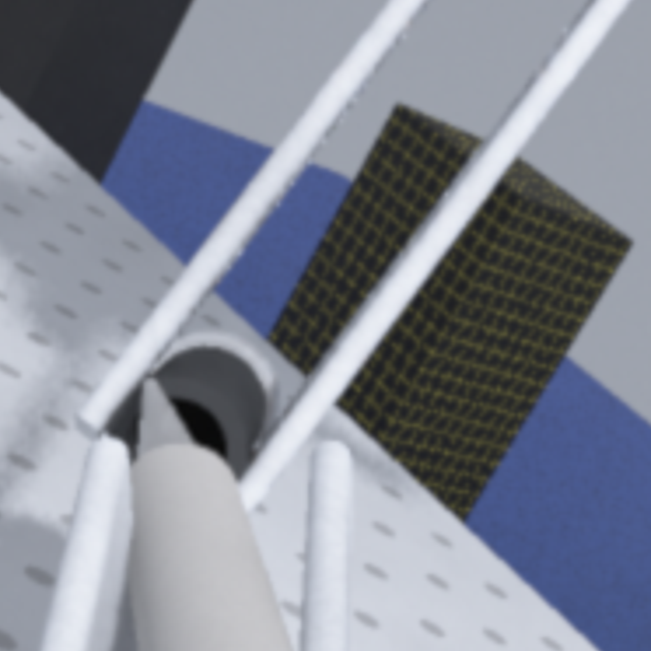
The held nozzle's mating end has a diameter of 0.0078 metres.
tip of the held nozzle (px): (150, 385)
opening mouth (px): (176, 448)
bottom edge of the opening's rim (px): (177, 498)
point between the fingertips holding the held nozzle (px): (223, 552)
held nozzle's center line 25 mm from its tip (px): (165, 448)
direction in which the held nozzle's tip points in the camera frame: [-0.18, -0.34, 0.92]
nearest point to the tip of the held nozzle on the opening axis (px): (173, 451)
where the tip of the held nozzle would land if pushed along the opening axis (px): (152, 382)
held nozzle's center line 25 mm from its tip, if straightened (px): (123, 411)
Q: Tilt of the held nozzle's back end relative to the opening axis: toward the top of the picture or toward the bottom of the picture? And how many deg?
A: down, 9 degrees
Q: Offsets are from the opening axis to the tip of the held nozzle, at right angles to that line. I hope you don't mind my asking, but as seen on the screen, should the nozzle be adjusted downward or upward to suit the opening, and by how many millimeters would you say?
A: Downward, 7.4 mm
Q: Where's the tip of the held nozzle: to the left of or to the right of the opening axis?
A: left
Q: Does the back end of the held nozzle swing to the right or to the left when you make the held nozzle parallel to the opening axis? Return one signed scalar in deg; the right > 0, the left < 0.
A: -9
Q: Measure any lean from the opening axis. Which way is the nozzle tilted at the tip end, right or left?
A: Left
